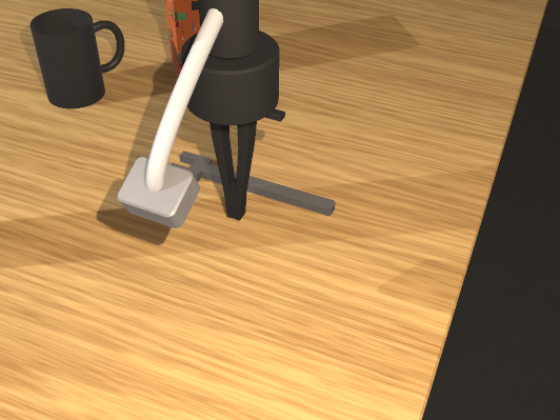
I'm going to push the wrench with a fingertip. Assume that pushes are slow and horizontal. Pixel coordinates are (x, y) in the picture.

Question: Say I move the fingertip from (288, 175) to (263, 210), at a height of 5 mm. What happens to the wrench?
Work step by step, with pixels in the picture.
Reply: In the picture, it goes mostly down.
The center of mass is at (244, 182).
The push's line passes right of the center of mass.
Pushing down, right of the center of mass, turns it clockwise.
Answer: It slides, and turns clockwise by about 30° (seen from above).
